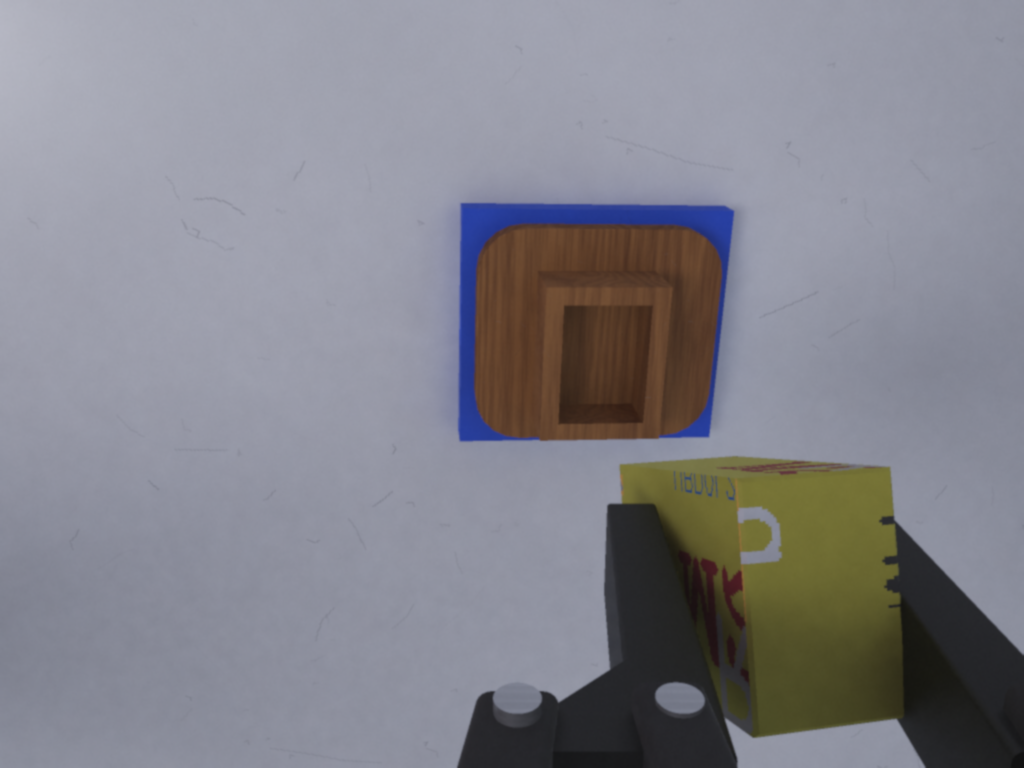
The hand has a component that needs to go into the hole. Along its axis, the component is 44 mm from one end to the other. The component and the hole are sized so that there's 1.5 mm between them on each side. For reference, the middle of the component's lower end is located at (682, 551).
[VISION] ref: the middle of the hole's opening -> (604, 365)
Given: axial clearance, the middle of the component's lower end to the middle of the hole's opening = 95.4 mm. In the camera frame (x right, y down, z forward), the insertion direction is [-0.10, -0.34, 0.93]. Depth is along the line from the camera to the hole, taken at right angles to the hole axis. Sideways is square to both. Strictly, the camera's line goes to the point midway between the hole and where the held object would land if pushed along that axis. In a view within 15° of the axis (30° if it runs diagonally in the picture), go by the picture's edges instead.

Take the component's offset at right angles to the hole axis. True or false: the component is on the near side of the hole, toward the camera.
True
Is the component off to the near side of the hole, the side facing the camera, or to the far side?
near
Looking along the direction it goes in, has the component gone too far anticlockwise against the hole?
Yes
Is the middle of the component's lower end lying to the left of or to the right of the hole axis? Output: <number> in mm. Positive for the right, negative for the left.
-4.4
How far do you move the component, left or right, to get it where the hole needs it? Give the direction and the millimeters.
4.4 mm right
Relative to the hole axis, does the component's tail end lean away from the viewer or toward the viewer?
toward
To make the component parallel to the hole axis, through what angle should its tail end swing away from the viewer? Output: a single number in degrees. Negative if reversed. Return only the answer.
18
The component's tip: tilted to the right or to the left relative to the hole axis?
left
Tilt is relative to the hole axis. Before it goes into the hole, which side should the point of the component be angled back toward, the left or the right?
It should be angled back toward the right.
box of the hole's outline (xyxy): [558, 305, 652, 424]
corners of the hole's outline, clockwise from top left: (564, 305), (652, 305), (643, 423), (558, 424)
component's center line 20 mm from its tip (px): (736, 569)
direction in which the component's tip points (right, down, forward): [-0.19, 0.06, 0.98]
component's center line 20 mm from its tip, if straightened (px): (722, 625)
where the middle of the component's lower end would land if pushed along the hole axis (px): (579, 355)
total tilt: 24°
